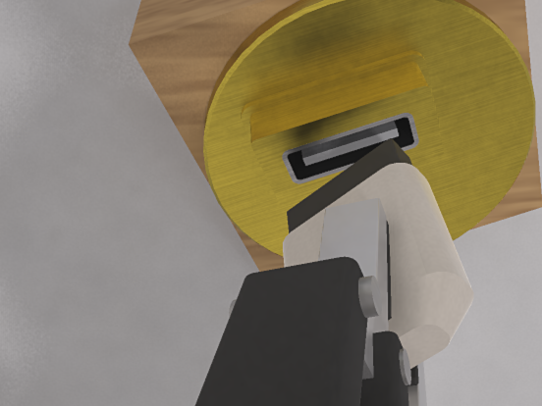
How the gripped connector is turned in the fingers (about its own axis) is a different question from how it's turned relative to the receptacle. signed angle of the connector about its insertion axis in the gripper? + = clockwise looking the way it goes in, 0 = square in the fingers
-21°

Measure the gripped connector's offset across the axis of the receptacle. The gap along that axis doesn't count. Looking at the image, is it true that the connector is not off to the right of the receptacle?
Yes

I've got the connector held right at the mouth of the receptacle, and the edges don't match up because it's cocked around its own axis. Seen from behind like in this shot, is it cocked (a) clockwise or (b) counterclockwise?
b
